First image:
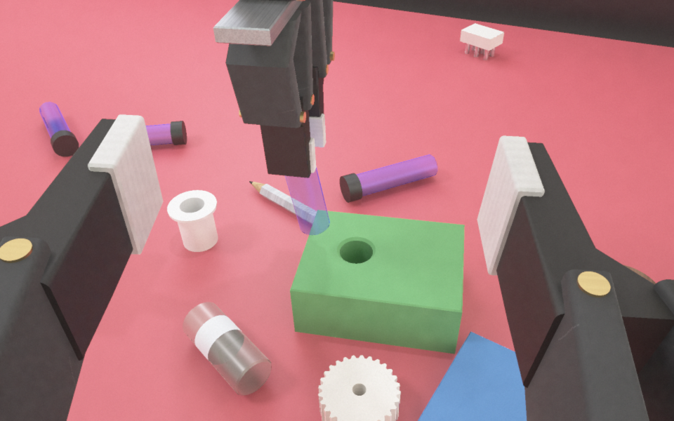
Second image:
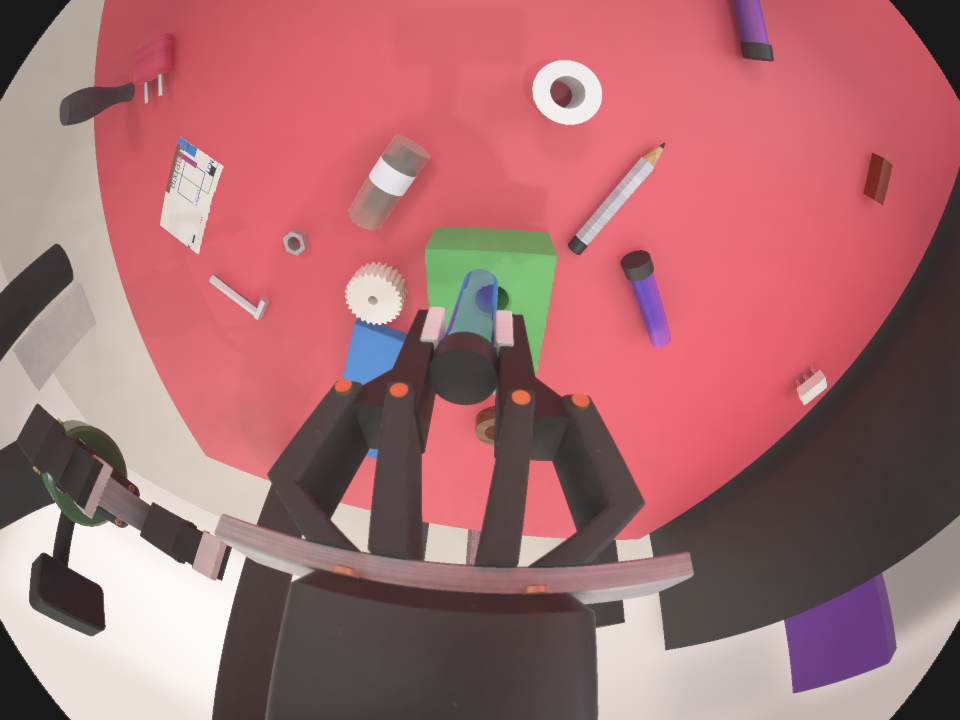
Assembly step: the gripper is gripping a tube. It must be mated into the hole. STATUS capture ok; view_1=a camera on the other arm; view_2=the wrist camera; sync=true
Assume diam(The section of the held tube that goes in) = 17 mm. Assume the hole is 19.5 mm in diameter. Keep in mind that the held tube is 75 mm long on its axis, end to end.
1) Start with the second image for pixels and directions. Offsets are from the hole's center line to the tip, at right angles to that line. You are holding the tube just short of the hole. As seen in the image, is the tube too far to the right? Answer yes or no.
No
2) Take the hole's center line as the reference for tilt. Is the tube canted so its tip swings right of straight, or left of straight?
Right
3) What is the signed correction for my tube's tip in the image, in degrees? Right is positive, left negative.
-2°
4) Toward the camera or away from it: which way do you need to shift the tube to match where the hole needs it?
Away
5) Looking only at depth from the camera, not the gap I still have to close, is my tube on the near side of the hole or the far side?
It's on the near side.
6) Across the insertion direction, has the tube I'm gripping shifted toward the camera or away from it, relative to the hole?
It has shifted toward the camera.
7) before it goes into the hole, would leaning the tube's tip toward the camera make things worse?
no
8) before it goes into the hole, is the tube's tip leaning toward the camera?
no
